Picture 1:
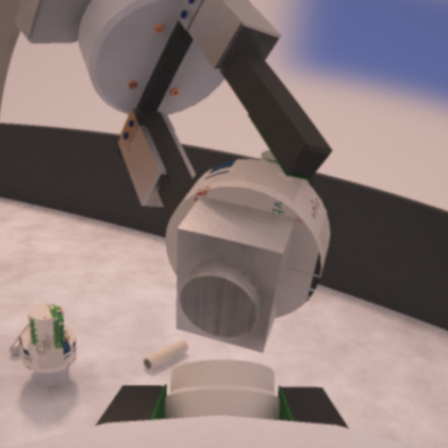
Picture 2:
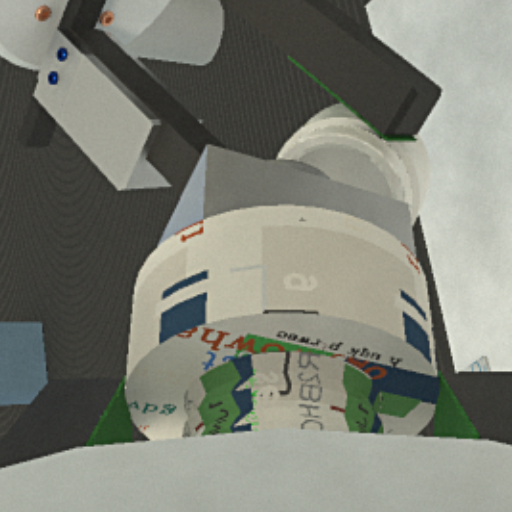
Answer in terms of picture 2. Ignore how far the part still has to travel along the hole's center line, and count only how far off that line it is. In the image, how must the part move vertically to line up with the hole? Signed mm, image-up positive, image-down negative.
-6 mm
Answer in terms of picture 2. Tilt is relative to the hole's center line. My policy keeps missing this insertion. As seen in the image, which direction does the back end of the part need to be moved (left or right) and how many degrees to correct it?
Left, 15 degrees
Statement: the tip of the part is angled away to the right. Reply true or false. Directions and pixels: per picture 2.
false
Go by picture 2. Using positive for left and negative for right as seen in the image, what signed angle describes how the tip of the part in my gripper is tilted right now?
15°
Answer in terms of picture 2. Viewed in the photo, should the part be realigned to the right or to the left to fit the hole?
Right
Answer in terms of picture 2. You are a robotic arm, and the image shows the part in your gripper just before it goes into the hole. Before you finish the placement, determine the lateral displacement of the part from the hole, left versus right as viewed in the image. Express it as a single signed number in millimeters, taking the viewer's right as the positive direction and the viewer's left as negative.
-7 mm
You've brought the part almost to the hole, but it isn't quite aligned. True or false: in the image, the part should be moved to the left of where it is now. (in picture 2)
False
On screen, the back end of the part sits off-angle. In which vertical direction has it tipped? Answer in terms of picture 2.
Down
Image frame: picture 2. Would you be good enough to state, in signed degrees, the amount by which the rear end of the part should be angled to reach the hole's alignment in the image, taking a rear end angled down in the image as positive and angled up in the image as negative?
-28°
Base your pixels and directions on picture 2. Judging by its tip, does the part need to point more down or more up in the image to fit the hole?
down
